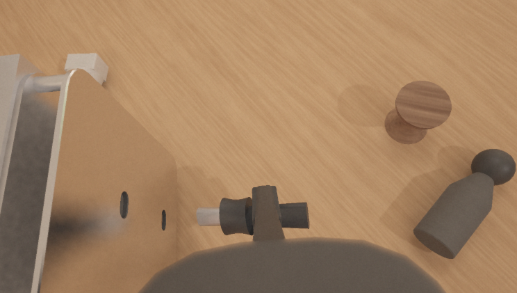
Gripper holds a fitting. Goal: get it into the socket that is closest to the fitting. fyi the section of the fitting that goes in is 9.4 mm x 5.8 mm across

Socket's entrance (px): (163, 220)
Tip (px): (199, 216)
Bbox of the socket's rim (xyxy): [161, 210, 165, 230]
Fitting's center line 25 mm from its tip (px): (248, 216)
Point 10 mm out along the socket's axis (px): (183, 218)
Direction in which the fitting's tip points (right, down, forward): [-0.94, 0.07, 0.33]
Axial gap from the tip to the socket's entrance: 18.9 mm
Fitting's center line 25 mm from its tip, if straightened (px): (251, 213)
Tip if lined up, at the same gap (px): (201, 217)
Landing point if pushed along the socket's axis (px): (161, 219)

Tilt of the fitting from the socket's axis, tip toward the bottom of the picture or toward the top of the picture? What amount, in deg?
3° up

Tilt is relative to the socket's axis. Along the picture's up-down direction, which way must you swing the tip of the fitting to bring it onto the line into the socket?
Downward

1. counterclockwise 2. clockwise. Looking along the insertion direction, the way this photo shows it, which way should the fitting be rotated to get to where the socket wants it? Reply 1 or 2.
2

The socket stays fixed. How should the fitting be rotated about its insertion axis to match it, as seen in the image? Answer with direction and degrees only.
clockwise 32 degrees

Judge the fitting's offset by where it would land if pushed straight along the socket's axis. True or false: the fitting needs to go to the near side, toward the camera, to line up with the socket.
False

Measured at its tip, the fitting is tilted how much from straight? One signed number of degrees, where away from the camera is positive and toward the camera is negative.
+14°

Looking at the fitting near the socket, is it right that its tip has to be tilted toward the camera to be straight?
Yes
